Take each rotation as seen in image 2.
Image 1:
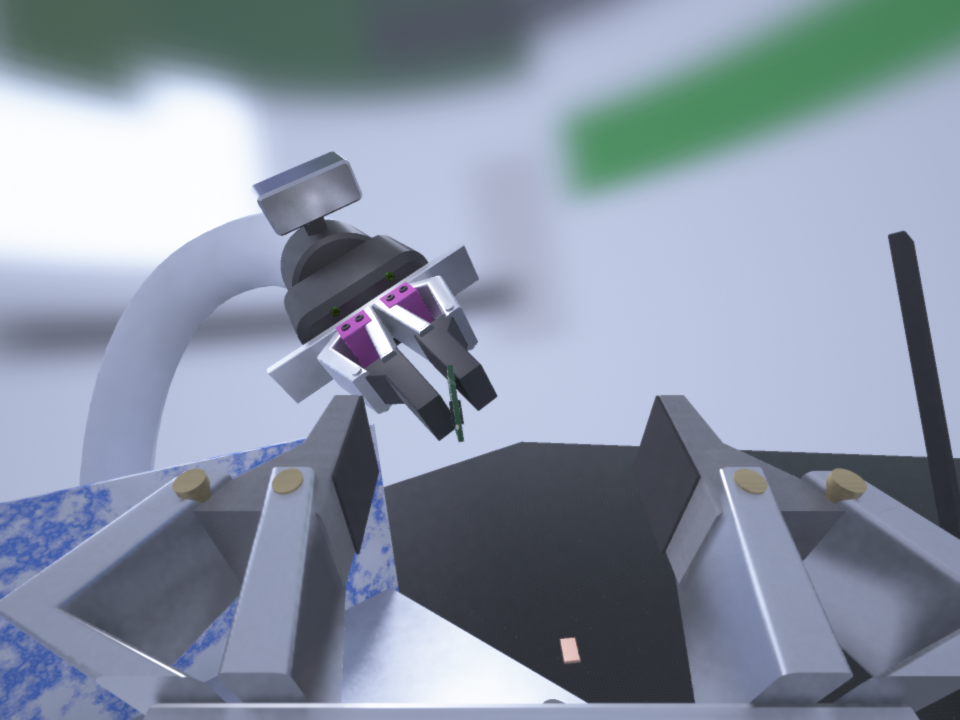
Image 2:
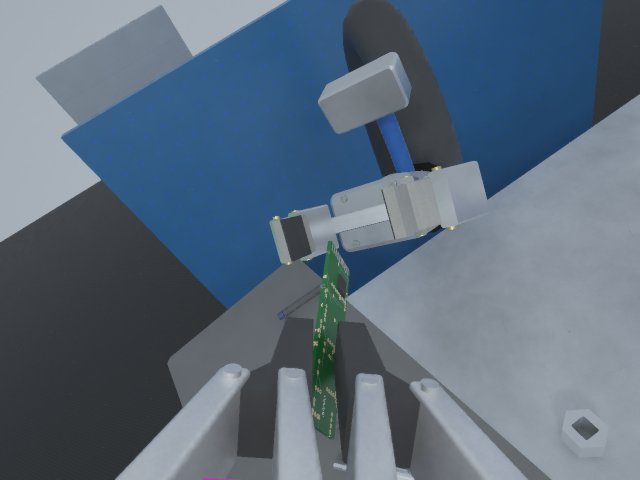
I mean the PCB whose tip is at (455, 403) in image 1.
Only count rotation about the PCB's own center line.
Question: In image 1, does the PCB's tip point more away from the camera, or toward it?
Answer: toward

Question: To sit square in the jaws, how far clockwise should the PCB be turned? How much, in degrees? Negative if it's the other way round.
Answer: 28
